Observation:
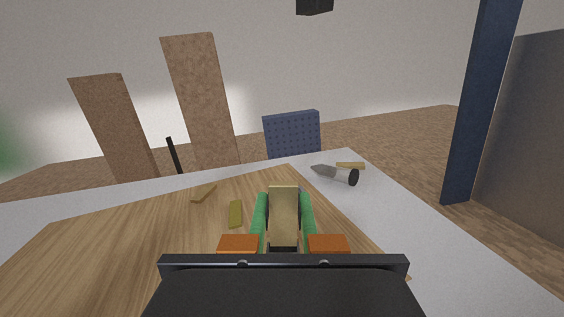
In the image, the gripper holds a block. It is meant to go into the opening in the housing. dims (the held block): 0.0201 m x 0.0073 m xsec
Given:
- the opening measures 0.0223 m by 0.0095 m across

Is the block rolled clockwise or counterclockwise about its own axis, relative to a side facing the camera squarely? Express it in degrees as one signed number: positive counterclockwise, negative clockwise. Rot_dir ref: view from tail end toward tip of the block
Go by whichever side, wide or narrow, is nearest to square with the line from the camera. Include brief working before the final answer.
Across its tip, its midline runs from (271, 243) to (295, 243)
Square to the camera, that would run from (271, 243) to (295, 243)
So it's rolled about 0°
Answer: 0
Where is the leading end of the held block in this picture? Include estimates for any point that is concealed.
(283, 243)
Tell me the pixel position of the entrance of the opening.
(282, 247)
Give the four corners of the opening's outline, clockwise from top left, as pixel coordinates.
(269, 243), (296, 243), (297, 252), (268, 252)
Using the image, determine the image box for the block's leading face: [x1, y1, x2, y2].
[271, 240, 295, 246]
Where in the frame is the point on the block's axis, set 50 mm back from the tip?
(283, 187)
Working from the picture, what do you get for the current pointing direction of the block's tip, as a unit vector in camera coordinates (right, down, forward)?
[0.00, 0.92, 0.39]
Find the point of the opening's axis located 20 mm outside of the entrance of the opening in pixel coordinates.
(282, 227)
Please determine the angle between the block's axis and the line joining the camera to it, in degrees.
46 degrees
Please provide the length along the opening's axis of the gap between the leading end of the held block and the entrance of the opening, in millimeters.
3.3 mm
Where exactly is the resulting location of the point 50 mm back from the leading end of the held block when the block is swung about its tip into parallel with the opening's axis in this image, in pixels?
(283, 187)
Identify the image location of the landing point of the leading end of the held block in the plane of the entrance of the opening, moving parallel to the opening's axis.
(283, 246)
